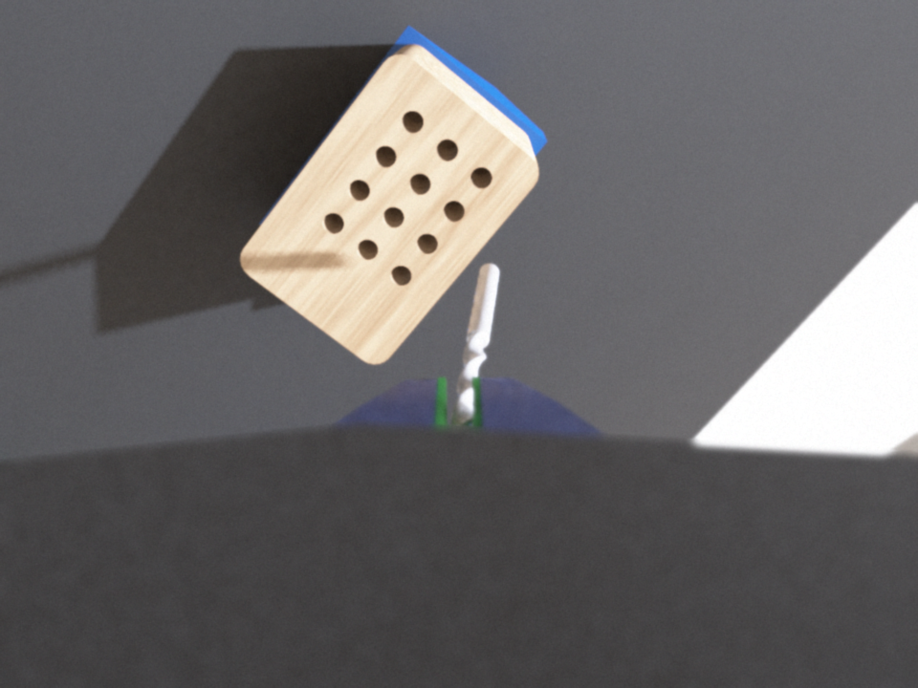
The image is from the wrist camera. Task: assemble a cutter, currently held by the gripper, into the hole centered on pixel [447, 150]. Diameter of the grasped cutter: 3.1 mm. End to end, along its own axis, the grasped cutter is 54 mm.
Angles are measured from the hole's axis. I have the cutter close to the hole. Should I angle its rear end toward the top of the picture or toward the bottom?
Top

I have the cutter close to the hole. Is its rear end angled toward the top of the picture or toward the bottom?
Bottom

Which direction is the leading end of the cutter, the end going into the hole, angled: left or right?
right

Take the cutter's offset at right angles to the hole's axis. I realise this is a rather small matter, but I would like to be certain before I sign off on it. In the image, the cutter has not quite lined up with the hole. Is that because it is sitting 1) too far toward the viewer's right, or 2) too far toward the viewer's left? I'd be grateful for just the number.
1

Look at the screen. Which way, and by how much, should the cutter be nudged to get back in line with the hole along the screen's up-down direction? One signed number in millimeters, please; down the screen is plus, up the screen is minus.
-18.5 mm
